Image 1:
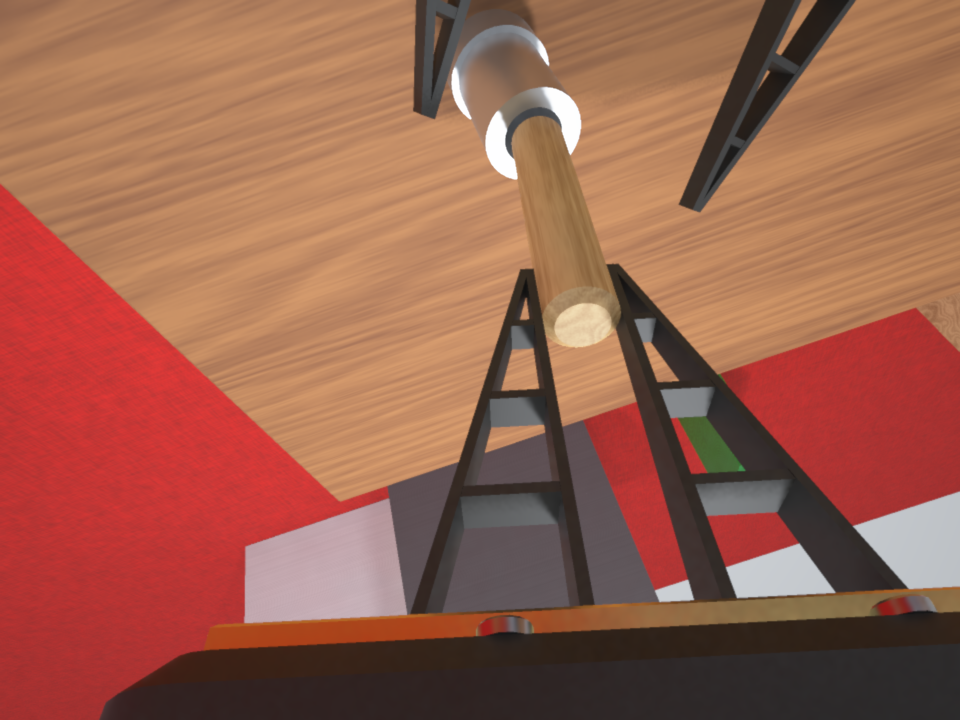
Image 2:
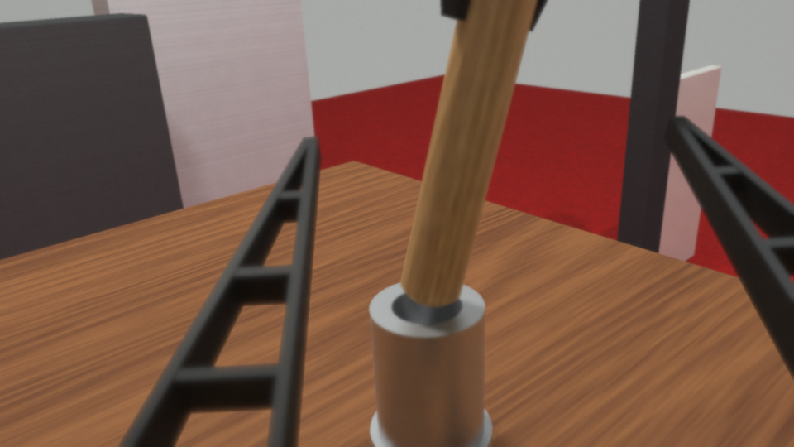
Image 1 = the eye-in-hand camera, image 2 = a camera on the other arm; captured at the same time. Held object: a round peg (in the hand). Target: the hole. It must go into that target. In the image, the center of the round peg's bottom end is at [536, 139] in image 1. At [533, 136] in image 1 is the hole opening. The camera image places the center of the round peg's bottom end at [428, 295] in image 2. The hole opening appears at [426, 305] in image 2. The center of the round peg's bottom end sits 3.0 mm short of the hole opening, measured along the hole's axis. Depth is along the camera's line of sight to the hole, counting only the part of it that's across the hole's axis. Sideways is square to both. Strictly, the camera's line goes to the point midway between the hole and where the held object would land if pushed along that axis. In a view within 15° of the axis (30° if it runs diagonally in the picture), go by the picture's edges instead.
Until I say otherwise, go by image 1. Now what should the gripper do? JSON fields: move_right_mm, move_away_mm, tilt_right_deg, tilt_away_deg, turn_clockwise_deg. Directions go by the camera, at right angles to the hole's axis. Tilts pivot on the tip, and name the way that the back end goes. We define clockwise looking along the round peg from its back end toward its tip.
{"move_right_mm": -0.4, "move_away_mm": 0.8, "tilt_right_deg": 7, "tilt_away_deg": 12, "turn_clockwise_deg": 0}
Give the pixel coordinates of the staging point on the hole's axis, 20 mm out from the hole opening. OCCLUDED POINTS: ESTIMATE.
[556, 177]
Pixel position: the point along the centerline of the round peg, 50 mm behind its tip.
[562, 241]
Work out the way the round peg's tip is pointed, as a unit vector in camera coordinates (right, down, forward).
[-0.03, -0.69, 0.72]
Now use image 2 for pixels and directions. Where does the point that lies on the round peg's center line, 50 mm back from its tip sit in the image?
[480, 77]
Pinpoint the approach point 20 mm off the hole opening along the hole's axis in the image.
[424, 225]
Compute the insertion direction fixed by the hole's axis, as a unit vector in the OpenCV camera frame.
[0.05, 0.92, 0.38]
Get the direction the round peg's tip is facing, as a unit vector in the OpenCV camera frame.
[-0.18, 0.91, 0.38]
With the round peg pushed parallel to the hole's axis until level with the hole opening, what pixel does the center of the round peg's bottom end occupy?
[429, 307]
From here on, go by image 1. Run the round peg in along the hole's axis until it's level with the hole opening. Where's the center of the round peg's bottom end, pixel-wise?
[533, 133]
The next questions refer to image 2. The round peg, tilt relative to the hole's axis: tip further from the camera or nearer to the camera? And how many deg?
0°
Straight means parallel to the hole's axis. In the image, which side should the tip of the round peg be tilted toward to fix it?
Right
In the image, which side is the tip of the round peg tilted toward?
Left
